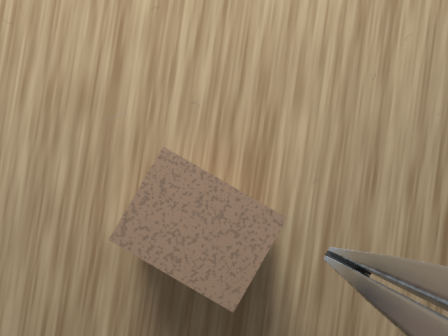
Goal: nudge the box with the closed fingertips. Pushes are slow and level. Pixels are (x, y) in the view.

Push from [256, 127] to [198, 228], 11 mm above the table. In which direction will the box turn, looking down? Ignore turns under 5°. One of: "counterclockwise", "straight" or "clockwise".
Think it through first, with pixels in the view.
In the view, it goes mostly down.
The center of mass is at [200, 223].
The push's line passes through the center of mass.
Pushing down, through the center of mass, slides it with almost no turn.
Answer: straight
